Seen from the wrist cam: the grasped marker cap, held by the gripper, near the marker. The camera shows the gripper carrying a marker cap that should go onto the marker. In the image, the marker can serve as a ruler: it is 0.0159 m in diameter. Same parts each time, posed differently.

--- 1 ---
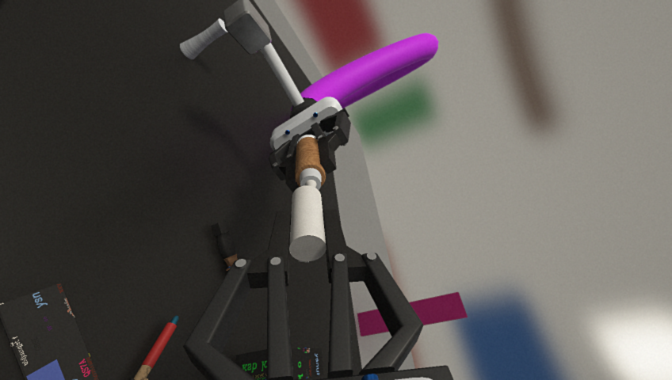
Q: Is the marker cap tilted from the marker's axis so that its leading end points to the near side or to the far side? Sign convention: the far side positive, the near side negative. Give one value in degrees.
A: -2
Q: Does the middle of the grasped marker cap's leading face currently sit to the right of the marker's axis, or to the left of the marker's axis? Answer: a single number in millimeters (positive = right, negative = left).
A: -3.1

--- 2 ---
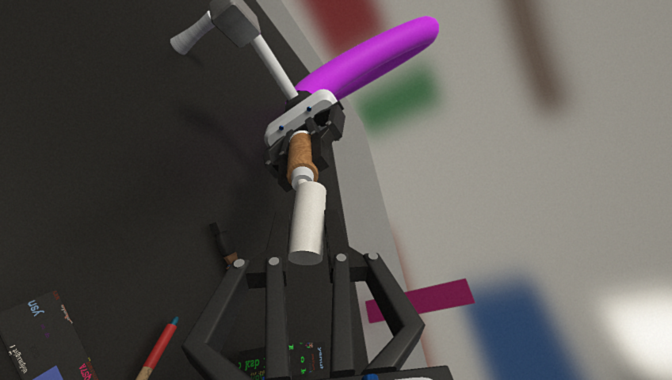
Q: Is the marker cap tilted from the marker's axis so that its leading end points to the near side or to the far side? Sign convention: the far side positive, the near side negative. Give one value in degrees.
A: -18
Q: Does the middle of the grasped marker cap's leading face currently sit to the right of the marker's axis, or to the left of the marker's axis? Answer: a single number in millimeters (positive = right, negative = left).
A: 5.8

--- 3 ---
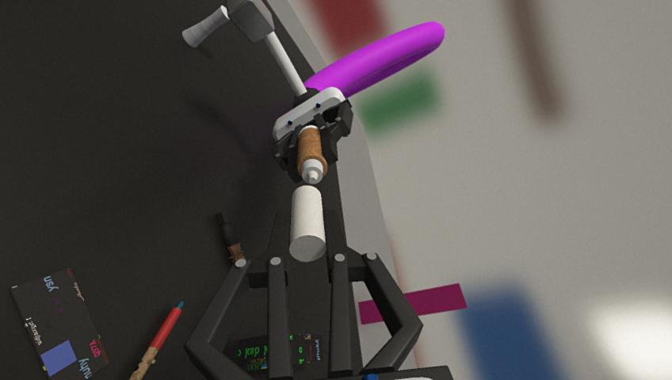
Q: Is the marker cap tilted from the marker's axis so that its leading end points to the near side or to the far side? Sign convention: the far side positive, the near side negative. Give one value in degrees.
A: 0
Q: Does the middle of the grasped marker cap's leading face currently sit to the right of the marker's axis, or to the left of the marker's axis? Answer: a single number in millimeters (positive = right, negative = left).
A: -4.1
